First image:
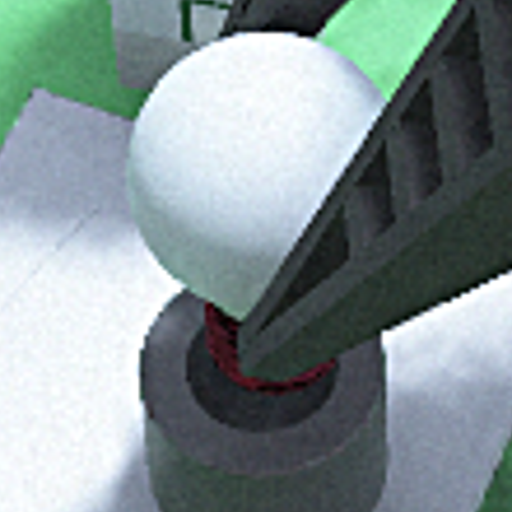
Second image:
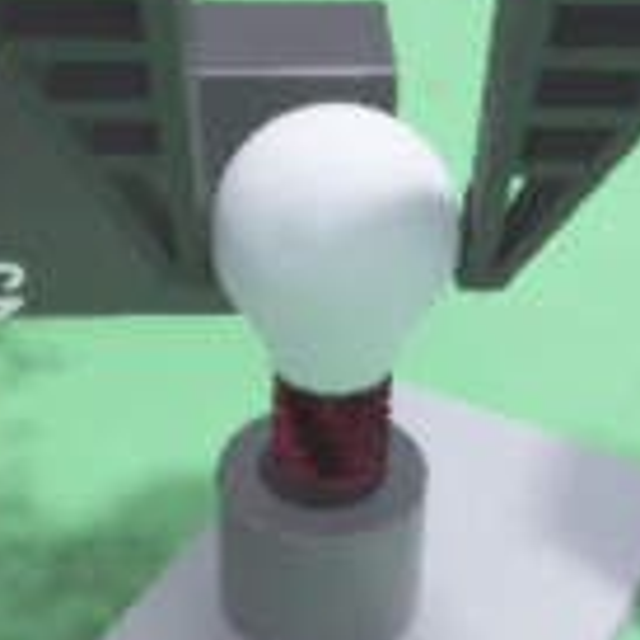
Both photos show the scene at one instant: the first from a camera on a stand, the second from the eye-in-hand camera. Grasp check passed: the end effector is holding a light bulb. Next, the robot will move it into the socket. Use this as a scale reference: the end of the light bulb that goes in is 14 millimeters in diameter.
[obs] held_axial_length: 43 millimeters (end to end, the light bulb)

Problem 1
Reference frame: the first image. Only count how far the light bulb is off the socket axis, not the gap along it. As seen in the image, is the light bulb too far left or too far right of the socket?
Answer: Too far right
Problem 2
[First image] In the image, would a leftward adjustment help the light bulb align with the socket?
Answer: Yes
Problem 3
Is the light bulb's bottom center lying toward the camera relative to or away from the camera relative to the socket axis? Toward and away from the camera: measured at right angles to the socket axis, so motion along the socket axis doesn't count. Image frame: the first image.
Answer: away
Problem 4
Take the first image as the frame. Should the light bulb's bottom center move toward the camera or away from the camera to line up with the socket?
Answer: toward
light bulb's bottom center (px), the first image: (276, 339)
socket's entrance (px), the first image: (262, 365)
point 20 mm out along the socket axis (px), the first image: (255, 259)
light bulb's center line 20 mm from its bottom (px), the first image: (269, 231)
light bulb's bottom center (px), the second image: (330, 452)
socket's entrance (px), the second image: (322, 466)
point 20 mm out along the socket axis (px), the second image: (325, 327)
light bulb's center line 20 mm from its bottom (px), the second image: (333, 310)
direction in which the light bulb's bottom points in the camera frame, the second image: [-0.01, 0.82, 0.57]
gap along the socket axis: 3 mm
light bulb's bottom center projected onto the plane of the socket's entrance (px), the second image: (329, 475)
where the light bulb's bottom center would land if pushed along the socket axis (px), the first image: (277, 356)
